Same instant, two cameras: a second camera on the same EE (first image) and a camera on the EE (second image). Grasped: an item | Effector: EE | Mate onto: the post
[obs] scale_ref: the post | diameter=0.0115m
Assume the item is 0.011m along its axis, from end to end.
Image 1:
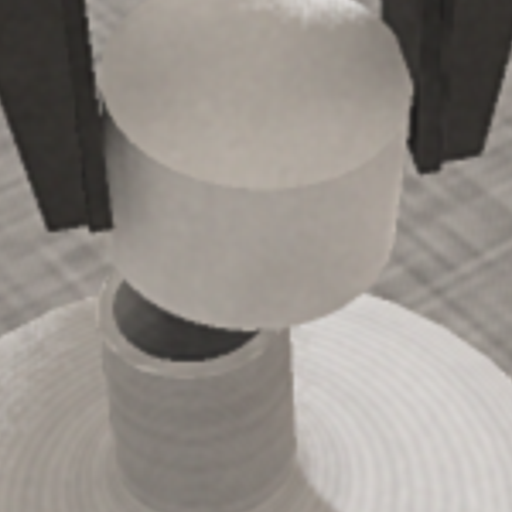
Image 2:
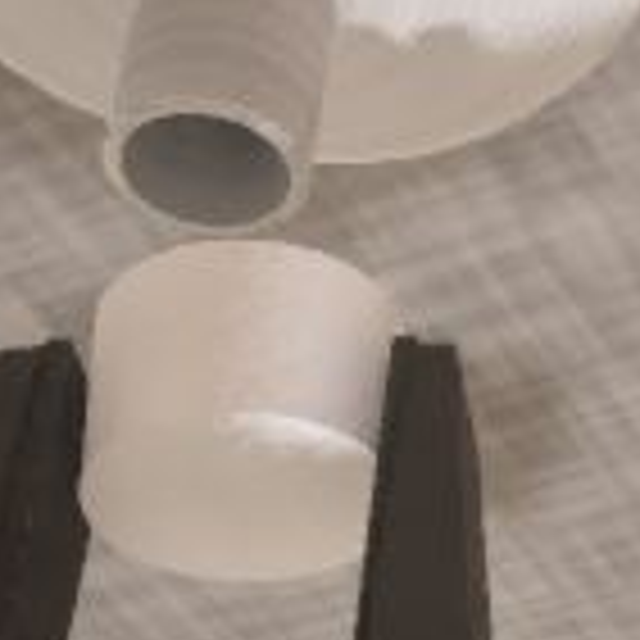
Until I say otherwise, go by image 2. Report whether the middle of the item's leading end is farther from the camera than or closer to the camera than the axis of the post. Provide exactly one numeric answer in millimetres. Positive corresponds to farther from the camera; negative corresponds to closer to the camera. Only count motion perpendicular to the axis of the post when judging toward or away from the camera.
1.9
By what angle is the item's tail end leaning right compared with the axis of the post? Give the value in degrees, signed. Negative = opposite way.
5
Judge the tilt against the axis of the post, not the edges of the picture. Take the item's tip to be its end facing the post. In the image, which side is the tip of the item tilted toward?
Left
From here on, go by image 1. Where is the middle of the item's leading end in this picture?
[248, 222]
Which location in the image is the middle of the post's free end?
[192, 303]
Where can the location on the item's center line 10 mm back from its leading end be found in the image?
[256, 94]
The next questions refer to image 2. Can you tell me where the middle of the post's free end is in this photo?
[205, 171]
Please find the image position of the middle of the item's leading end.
[252, 329]
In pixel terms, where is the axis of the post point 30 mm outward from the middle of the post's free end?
[117, 621]
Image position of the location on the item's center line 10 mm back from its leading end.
[244, 480]
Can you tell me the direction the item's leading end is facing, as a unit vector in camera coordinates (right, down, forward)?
[-0.10, -0.82, 0.56]
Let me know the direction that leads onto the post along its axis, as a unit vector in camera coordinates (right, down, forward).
[-0.02, -0.80, 0.60]
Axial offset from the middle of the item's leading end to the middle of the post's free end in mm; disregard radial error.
9.1 mm
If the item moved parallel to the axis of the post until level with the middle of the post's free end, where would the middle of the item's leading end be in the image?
[273, 207]
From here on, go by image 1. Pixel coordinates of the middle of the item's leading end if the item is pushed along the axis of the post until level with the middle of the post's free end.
[255, 329]
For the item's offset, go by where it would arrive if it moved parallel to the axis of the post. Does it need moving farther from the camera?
Yes.
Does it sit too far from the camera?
No.
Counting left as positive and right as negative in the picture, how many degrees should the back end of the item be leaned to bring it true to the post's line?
5°
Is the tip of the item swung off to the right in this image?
No.
